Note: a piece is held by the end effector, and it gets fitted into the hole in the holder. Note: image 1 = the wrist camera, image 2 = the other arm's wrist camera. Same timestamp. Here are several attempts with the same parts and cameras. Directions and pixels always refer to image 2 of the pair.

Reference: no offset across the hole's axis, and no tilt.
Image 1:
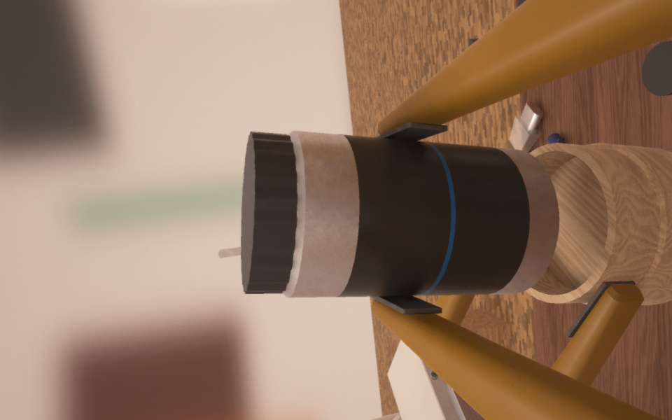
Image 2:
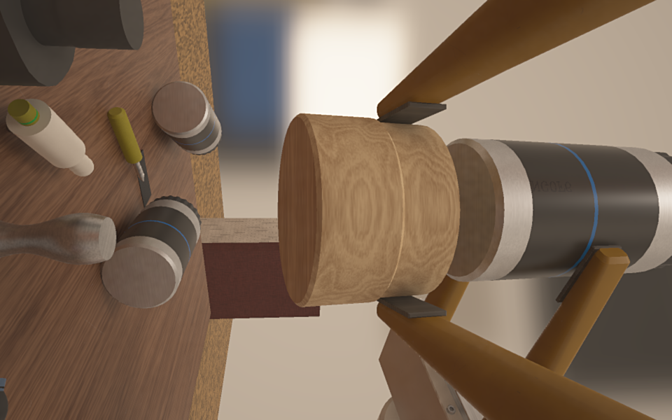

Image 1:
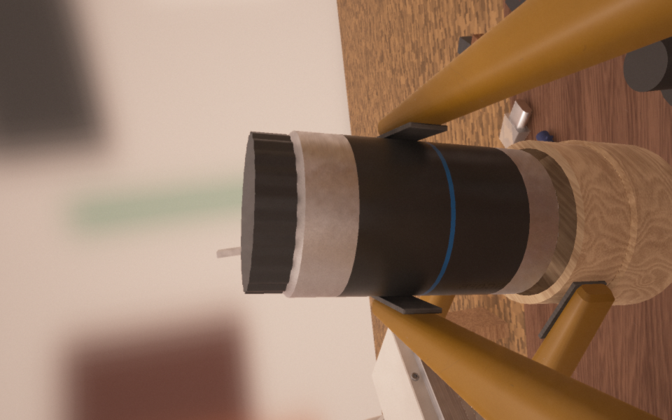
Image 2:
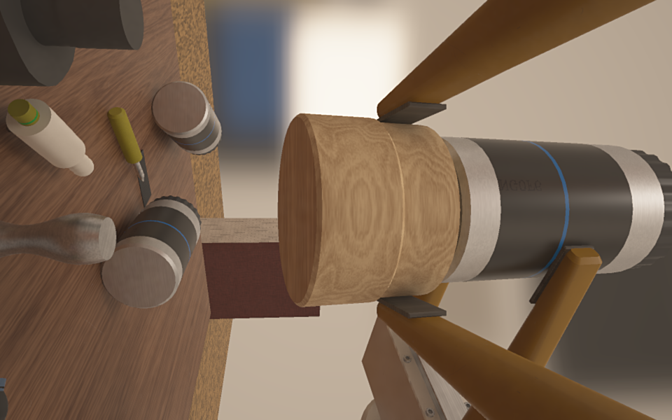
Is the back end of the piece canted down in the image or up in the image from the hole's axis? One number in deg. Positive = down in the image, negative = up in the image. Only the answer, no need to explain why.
0
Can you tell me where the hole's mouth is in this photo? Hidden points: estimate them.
(413, 210)
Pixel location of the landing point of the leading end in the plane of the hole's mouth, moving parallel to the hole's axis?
(413, 209)

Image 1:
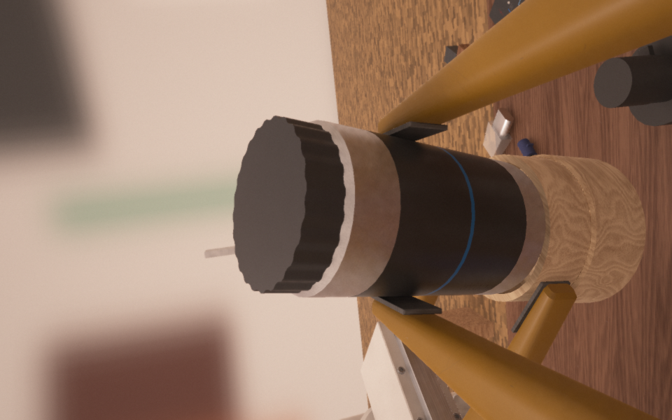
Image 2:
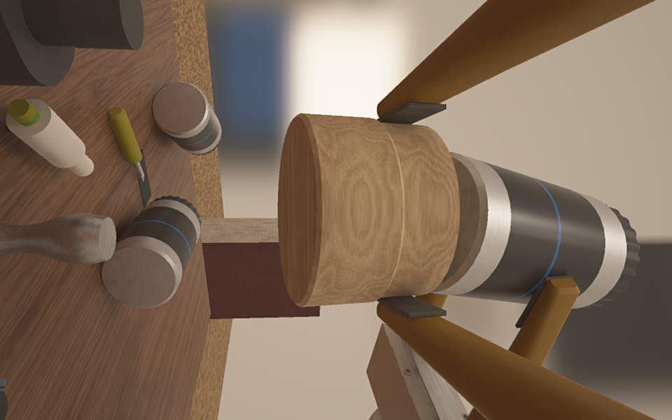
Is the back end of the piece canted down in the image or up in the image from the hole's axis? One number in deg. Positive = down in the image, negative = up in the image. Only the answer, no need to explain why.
10
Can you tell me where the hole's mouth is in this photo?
(413, 210)
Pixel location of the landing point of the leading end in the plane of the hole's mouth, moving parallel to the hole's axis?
(409, 220)

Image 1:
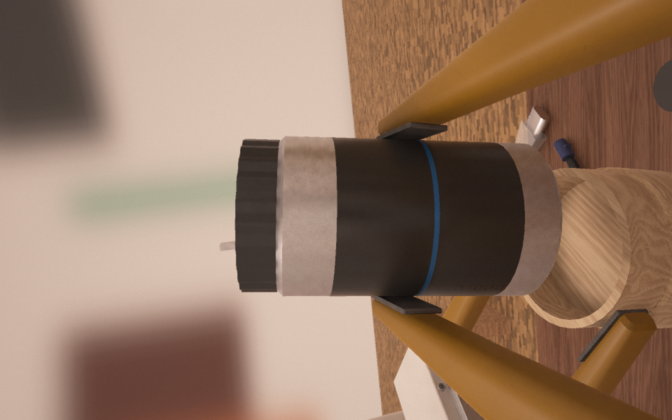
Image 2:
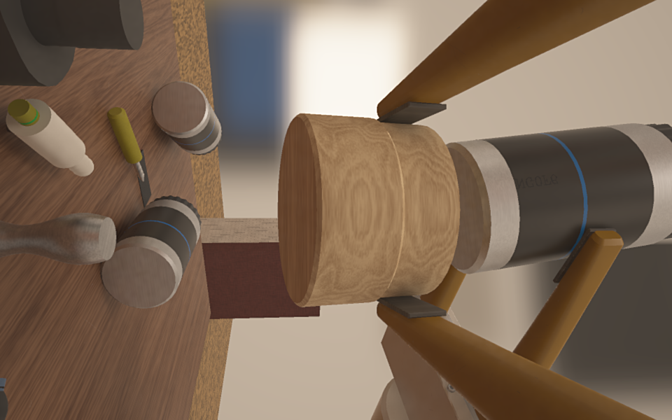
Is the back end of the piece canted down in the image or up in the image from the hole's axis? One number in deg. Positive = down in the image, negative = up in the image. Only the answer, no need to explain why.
-7
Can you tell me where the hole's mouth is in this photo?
(413, 210)
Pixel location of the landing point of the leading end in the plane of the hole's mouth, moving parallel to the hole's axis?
(398, 208)
